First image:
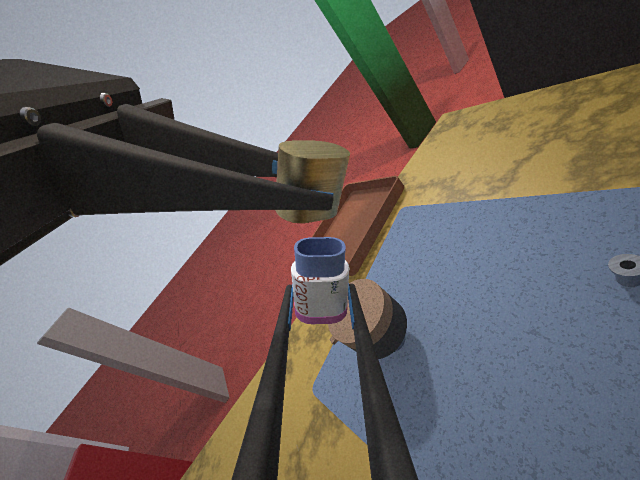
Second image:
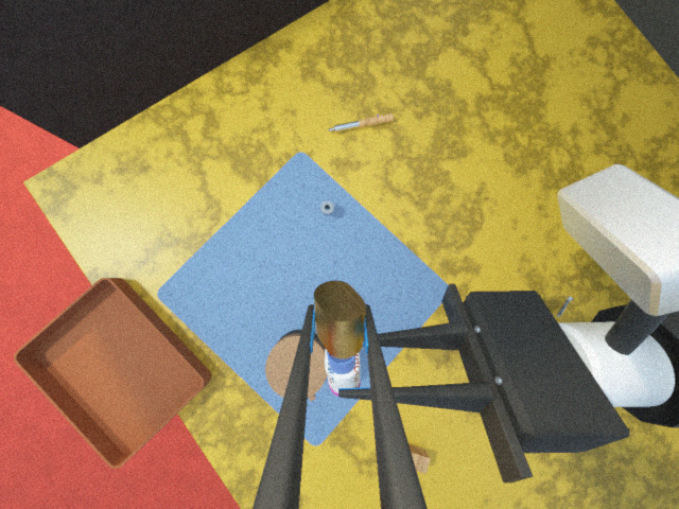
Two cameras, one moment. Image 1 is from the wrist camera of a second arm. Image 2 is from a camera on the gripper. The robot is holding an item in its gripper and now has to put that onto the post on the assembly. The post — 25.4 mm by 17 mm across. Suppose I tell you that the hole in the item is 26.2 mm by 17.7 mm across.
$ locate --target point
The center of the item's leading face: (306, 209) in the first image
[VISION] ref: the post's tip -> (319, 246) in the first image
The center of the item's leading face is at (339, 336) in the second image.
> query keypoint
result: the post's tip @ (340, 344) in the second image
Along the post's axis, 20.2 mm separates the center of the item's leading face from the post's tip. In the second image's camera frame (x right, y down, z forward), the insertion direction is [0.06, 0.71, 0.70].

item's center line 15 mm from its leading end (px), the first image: (311, 178)
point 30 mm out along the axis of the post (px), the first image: (318, 189)
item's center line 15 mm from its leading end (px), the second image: (339, 317)
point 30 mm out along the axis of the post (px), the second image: (337, 317)
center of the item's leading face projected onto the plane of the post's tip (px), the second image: (341, 353)
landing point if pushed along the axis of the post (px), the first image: (308, 246)

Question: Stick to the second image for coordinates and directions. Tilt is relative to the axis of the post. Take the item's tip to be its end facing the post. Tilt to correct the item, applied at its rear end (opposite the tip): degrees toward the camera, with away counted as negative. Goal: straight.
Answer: 9°

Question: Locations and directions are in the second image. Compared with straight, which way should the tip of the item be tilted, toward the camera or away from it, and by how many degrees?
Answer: Away from the camera, 9°

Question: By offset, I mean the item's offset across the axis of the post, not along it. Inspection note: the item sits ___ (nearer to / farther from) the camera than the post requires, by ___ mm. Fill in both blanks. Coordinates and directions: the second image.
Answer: Nearer to, 5.5 mm

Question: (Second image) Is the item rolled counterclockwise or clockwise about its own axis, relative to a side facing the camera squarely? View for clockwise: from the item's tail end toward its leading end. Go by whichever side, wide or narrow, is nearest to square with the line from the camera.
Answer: counterclockwise

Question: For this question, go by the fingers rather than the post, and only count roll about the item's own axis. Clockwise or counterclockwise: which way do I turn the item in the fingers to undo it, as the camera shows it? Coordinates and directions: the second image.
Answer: clockwise

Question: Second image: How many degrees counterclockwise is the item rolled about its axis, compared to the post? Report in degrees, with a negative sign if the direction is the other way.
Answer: 30

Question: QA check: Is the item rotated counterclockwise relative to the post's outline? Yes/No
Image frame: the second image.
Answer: Yes
